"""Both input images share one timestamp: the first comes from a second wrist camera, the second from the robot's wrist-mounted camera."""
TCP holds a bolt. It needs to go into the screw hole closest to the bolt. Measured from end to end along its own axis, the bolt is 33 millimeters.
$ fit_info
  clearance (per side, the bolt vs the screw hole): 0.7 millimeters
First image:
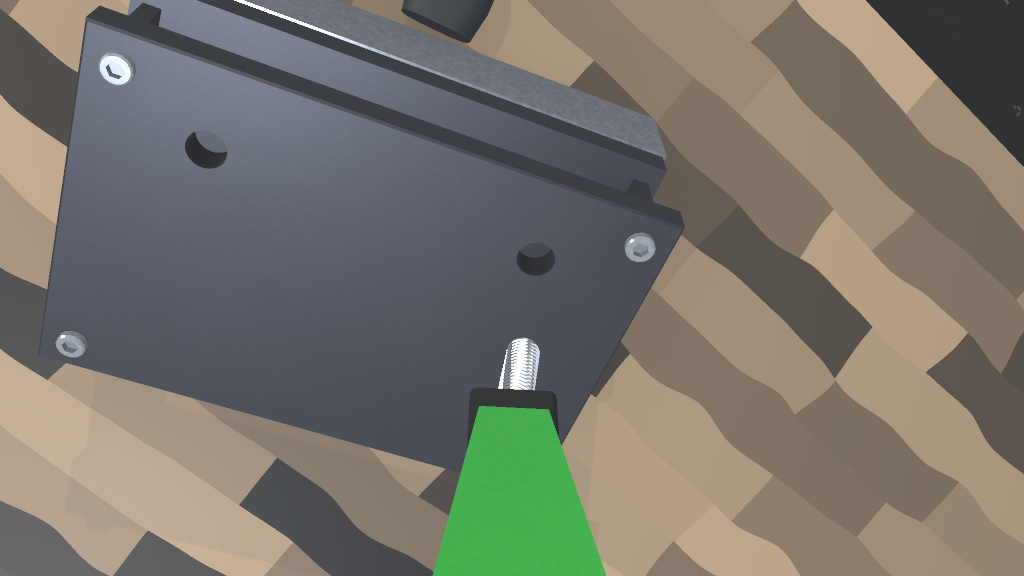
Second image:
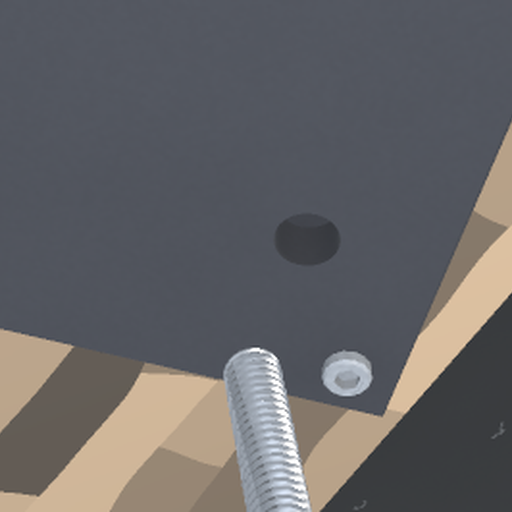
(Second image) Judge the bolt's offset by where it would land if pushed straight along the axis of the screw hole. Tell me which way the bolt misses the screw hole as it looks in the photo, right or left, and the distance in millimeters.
Left, 4.3 millimeters

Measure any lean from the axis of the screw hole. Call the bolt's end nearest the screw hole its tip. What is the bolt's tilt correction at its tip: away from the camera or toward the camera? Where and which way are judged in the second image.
The tip needs 7° toward the camera.

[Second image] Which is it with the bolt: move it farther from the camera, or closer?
Move it farther from the camera, 1.7 mm.

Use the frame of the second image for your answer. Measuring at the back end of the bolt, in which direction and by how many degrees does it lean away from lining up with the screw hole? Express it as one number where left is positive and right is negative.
-10°

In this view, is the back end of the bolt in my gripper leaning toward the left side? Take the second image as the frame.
No
